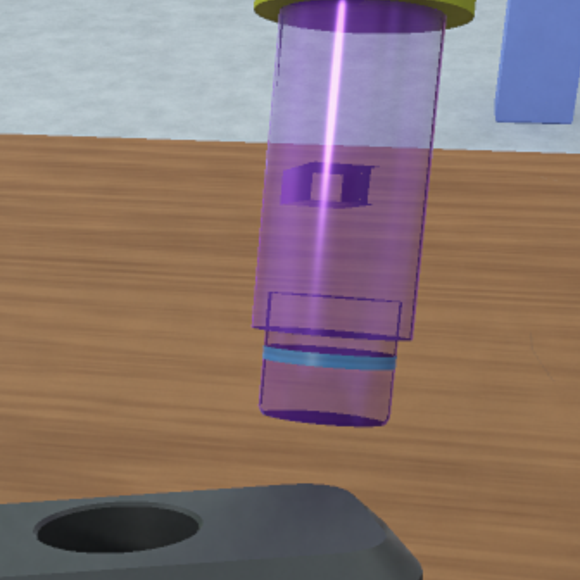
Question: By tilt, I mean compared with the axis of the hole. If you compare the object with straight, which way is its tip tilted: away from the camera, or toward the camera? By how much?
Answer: Toward the camera, 7 degrees
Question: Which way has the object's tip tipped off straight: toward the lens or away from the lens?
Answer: Toward the lens, by 7°.
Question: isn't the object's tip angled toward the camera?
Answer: yes
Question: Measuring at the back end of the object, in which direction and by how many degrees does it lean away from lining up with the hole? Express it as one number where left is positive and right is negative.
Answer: -7°
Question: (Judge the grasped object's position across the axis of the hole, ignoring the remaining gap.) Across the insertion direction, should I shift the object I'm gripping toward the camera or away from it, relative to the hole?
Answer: I should shift it toward the camera.
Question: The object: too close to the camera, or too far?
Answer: Too far
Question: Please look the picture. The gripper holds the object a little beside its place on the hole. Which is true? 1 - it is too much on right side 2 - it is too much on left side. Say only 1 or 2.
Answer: 1
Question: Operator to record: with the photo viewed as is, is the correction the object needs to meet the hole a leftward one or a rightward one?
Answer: Leftward
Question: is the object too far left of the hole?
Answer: no
